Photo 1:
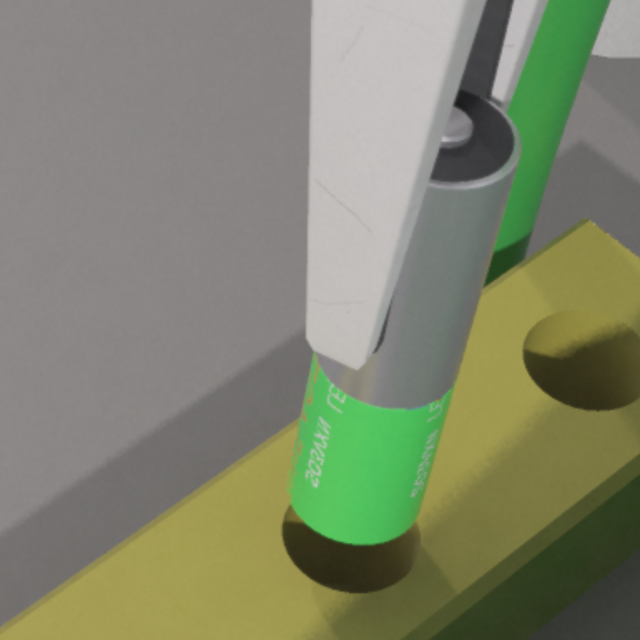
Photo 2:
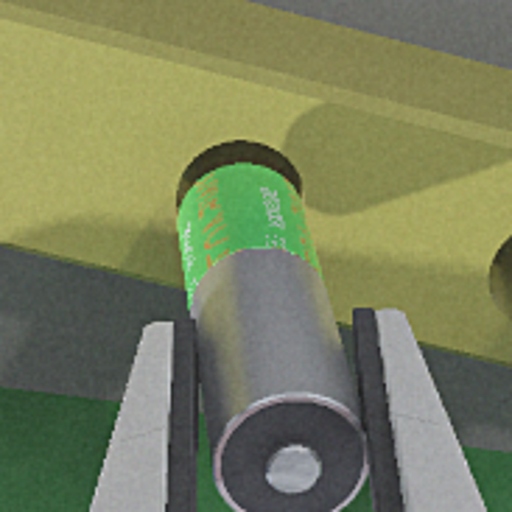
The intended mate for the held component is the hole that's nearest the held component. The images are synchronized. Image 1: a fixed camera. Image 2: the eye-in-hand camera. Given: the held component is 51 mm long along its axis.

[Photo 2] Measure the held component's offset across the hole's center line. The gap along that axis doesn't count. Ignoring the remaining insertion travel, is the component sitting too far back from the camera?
No.
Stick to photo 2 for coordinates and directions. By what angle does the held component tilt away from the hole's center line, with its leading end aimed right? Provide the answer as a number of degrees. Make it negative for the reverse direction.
-4.8
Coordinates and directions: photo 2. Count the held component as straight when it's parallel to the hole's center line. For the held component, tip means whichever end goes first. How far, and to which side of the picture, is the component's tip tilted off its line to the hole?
4.8° to the left
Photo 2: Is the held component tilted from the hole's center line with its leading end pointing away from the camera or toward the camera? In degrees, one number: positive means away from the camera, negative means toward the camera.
0.4
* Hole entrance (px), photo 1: (351, 535)
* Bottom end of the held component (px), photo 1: (353, 493)
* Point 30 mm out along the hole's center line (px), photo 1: (389, 358)
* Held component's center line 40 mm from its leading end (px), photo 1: (422, 214)
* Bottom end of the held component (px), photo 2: (240, 220)
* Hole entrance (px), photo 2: (240, 199)
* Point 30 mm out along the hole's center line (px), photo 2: (243, 326)
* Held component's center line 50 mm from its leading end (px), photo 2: (292, 463)
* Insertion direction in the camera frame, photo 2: [0.00, -0.49, 0.87]
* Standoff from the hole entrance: 7 mm
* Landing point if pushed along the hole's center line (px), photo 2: (240, 193)
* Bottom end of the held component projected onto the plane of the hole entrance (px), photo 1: (345, 532)
